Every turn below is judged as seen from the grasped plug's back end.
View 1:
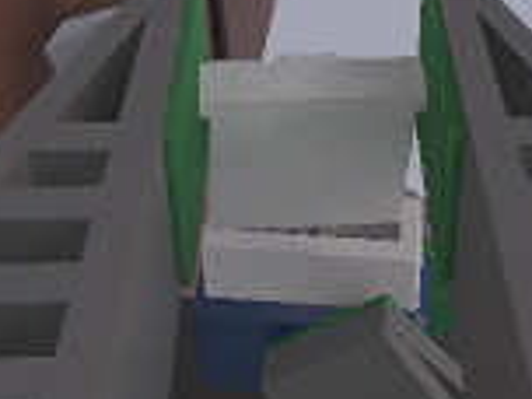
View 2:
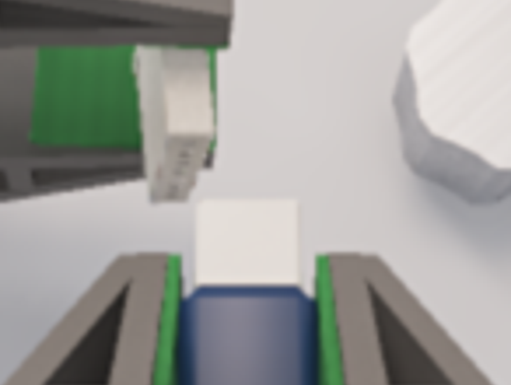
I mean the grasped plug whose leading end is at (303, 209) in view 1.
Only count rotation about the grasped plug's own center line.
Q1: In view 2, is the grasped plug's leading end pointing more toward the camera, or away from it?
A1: toward
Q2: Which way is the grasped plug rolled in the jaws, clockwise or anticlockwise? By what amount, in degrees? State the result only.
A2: anticlockwise, 5 deg
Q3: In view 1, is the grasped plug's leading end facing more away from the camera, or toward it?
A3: away
